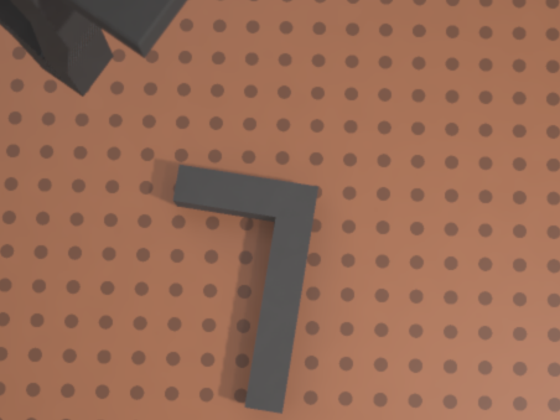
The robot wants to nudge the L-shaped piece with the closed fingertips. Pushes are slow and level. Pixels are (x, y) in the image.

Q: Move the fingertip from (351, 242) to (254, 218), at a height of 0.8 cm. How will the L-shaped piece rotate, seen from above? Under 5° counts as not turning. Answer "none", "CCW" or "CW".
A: CCW
